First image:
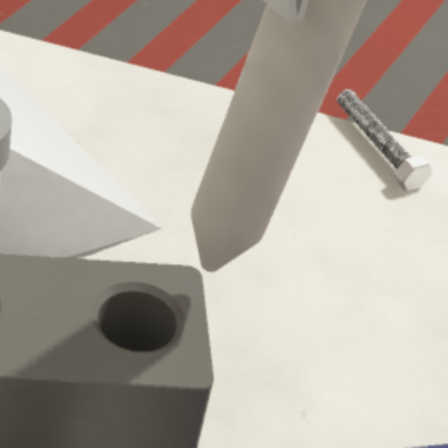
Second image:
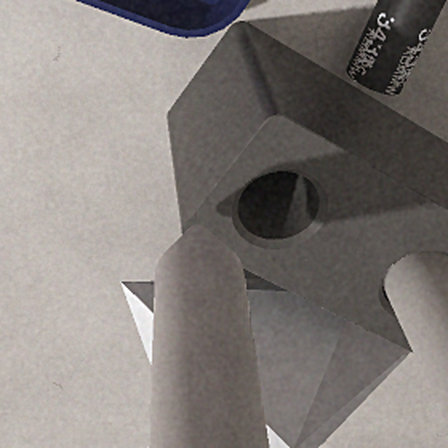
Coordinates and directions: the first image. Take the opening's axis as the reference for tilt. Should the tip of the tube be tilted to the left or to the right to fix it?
The tip should be tilted to the right.

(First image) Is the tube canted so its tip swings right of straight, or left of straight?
Left

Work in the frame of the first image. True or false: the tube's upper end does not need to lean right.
true

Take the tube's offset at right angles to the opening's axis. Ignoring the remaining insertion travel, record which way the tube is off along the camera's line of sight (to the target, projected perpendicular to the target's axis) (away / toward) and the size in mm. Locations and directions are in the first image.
Away, 15.6 mm

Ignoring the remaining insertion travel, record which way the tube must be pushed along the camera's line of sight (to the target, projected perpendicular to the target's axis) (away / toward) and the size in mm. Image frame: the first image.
Toward, 15.6 mm

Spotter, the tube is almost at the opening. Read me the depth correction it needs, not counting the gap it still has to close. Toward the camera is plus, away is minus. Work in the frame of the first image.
+15.6 mm

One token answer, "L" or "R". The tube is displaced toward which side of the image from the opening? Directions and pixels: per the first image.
R

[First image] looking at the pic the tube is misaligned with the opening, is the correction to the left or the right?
to the left
